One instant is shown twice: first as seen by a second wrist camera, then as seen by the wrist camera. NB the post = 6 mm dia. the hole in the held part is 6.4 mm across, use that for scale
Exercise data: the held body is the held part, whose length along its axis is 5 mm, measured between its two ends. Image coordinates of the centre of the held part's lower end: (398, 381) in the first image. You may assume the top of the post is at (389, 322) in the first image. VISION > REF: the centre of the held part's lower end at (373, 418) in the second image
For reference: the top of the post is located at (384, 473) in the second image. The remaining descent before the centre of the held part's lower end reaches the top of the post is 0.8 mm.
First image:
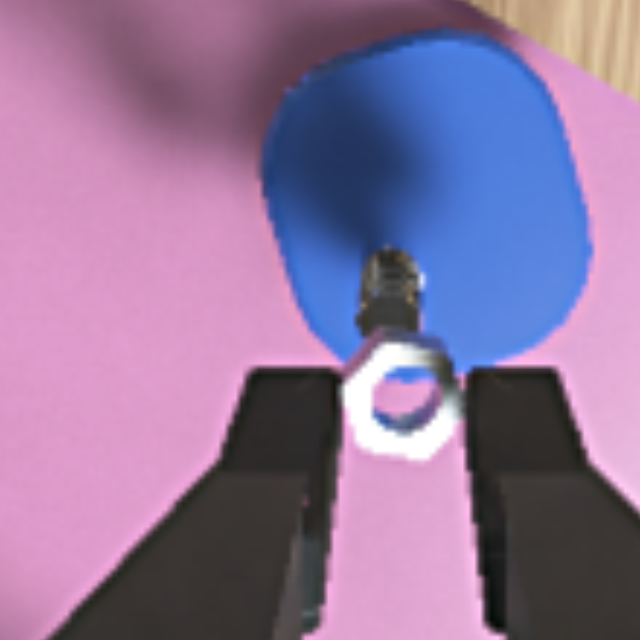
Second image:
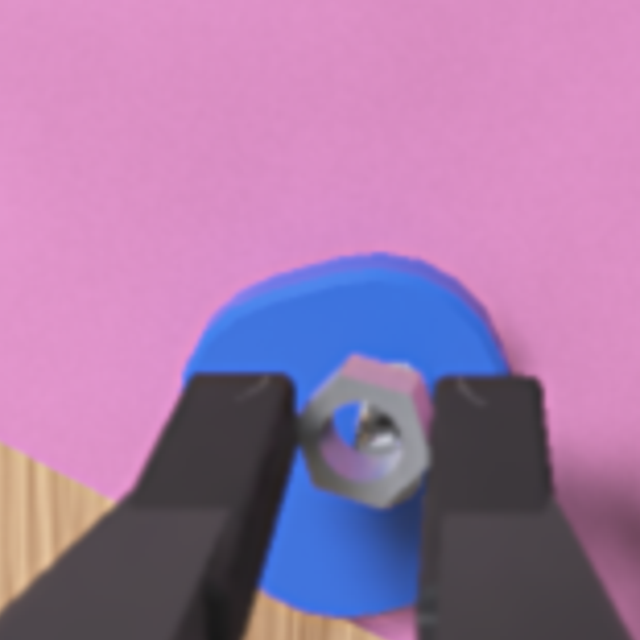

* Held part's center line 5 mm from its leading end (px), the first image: (405, 400)
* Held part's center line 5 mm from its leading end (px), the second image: (361, 441)
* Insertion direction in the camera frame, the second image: [0.01, -0.33, 0.94]
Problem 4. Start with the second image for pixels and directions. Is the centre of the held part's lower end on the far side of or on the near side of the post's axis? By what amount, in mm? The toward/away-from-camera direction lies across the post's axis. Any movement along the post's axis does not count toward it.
Near side, 5 mm
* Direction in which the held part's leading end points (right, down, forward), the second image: [0.14, -0.30, 0.94]
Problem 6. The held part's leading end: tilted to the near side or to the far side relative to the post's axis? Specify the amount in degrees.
Far side, 1°
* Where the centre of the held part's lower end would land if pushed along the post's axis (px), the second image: (374, 414)
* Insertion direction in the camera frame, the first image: [0.01, -0.25, 0.97]
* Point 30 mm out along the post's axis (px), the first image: (385, 439)
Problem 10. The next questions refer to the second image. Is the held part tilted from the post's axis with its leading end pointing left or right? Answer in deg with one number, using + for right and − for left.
8
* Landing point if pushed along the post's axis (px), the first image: (398, 378)
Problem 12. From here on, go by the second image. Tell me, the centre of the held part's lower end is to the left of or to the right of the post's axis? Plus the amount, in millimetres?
Left, 2 mm
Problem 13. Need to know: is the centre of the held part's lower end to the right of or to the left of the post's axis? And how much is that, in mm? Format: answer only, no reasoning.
Left, 2 mm
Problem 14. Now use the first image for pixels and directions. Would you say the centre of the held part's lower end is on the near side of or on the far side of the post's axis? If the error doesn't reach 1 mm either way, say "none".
Far side
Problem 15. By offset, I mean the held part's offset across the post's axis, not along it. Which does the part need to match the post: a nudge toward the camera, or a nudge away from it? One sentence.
It needs a nudge toward the camera.
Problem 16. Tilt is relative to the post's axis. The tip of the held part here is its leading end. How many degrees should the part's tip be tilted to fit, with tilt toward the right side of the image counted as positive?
7°
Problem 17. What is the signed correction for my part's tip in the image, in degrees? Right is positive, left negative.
7°
